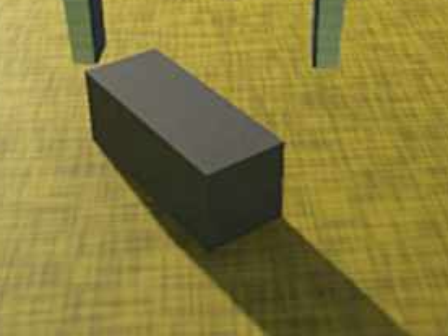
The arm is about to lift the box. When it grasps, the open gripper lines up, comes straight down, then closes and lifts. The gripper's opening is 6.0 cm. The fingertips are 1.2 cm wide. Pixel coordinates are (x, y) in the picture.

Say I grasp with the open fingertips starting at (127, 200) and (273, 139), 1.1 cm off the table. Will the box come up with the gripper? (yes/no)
yes
